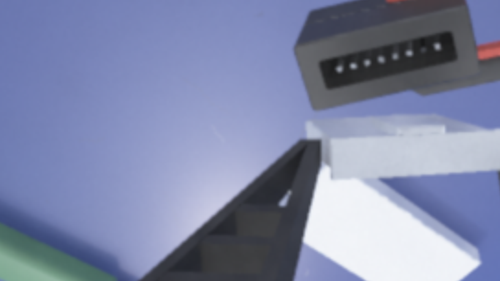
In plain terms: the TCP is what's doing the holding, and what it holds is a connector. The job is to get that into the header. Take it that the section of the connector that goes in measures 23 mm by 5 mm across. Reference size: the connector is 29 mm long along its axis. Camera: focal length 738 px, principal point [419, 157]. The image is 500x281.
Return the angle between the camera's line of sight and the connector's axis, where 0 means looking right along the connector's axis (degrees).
14.5°
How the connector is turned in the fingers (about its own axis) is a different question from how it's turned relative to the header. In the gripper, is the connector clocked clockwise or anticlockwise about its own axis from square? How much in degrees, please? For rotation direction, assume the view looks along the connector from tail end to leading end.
Anticlockwise, 2.7°
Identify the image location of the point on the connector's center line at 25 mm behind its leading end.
[413, 150]
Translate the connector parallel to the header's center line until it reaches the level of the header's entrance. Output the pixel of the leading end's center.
[374, 120]
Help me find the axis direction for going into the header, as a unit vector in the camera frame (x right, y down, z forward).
[-0.02, -0.44, 0.90]
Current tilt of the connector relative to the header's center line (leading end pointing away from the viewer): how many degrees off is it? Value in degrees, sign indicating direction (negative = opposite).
18.4
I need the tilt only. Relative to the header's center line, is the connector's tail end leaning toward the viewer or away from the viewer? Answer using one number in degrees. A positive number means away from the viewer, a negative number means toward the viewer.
-18.4
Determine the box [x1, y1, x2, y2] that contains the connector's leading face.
[305, 113, 437, 149]
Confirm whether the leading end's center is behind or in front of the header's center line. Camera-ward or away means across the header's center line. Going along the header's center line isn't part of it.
Behind
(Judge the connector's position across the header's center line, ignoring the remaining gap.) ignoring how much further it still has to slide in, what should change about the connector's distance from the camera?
make it closer
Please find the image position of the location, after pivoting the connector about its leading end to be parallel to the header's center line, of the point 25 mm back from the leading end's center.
[366, 202]
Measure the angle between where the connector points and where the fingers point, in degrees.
24.2°
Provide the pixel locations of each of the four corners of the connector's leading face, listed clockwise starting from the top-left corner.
[305, 119], [436, 113], [437, 142], [306, 149]
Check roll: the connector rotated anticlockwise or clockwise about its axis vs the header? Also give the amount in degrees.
Clockwise, 15.0°
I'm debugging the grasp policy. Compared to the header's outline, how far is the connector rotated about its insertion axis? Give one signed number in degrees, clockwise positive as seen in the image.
15.0°
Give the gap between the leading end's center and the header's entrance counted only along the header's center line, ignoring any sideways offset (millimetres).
4.7 mm
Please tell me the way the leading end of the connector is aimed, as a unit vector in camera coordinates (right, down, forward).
[-0.28, -0.14, 0.95]
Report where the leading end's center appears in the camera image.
[373, 131]
